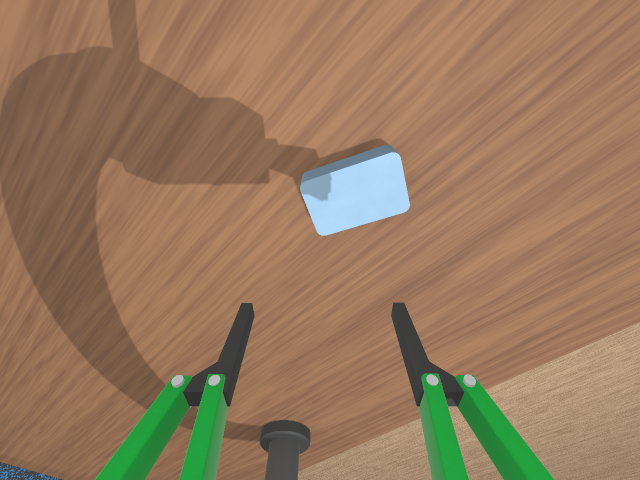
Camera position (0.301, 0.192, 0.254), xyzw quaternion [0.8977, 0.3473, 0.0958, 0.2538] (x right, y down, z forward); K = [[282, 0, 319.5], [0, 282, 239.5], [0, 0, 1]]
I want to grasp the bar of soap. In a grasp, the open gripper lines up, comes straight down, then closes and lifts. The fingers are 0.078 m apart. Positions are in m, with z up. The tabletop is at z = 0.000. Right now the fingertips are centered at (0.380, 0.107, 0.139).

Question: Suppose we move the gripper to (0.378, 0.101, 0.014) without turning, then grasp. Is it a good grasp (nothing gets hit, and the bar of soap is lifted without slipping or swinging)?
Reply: No.

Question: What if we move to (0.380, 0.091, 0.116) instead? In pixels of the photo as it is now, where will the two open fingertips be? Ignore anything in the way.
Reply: (246, 296) and (365, 296)

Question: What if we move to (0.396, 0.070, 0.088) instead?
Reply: (256, 297) and (355, 297)

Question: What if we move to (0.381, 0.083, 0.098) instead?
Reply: (246, 285) and (354, 285)

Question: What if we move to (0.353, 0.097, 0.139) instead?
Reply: (201, 294) and (344, 294)

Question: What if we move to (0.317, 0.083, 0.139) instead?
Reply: (126, 273) and (277, 273)

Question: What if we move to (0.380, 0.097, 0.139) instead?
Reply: (243, 319) and (378, 318)

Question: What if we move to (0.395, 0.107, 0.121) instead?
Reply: (278, 299) and (400, 299)
